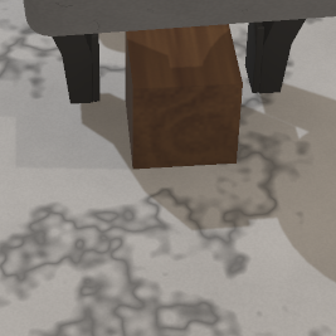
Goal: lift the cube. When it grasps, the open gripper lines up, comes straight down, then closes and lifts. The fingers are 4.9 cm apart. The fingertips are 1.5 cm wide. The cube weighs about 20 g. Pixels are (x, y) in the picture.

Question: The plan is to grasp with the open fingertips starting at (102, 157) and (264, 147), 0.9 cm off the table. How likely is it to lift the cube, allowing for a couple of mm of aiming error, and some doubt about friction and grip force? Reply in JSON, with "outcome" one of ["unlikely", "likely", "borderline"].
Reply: {"outcome": "borderline"}
